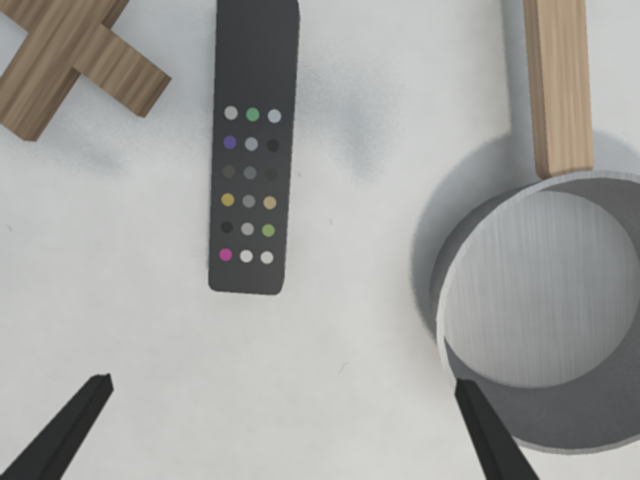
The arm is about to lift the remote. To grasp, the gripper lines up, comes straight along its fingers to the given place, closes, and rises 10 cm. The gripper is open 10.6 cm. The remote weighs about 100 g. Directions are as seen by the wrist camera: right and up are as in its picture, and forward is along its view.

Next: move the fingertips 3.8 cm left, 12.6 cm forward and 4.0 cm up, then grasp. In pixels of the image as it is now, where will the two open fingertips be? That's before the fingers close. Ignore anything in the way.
(149, 246) and (327, 248)

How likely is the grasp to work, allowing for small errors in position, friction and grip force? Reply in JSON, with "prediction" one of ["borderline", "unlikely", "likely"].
{"prediction": "likely"}

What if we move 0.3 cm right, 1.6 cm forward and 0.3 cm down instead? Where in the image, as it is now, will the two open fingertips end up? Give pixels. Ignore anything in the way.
(145, 375) and (450, 379)

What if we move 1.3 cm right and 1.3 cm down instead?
(154, 422) and (496, 426)

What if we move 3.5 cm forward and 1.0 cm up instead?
(155, 325) and (427, 329)

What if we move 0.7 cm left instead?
(91, 381) and (433, 386)
